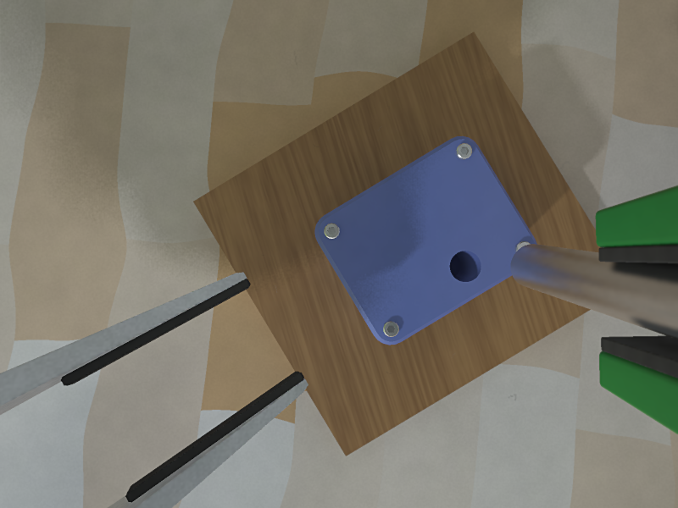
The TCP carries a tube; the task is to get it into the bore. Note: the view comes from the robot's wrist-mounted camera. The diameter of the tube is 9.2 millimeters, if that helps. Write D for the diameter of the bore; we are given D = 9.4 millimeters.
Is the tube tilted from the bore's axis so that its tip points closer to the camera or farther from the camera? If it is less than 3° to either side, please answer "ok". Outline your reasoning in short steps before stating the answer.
If it were straight, the tube would be seen about 28° from end-on
It's seen about 33° from end-on
Its back end leans 33 - 28 = 5° farther from the camera, so its tip points closer to the camera
So: Closer
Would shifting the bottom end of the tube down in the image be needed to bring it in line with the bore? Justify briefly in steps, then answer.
Tip at (531, 265), bore at (465, 266)
Gap along the axis ≈ 31.1 mm
Pushed straight in, it lands at (475, 262)
Its miss has a component of 4.1 px up in the image
Scale that way ≈ 3.33 px/mm
Offset = 4.1 / 3.33 = 1.2 mm
So: Yes
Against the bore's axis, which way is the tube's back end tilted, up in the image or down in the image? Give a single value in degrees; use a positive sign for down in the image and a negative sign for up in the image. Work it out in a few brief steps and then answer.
Tip at (531, 265)
20 mm back along its center line: (610, 284)
If it were straight, that would be at (602, 269)
The difference has a component of 14.9 px down in the image
At about 6.49 px/mm, that's 14.9 / 6.49 = 2.3 mm
Its back end leans asin(2.3 / 20) = 7° that way, so its tip points up in the image
So: 7
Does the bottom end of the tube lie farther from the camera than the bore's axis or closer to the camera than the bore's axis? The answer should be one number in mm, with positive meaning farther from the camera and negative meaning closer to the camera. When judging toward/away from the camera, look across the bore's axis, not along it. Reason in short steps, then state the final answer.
Tip at (531, 265), bore at (465, 266)
Gap along the axis ≈ 31.1 mm
Pushed straight in, it lands at (475, 262)
Its miss has a component of 9.8 px farther from the camera
Scale that way ≈ 3.34 px/mm
Offset = 9.8 / 3.34 = 2.9 mm
So: 2.9
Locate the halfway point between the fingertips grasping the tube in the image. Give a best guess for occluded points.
(632, 298)
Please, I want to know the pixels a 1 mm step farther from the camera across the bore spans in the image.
3.3
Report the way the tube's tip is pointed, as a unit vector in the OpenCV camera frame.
[-0.06, -0.11, 0.99]
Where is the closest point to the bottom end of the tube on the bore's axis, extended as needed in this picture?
(517, 270)
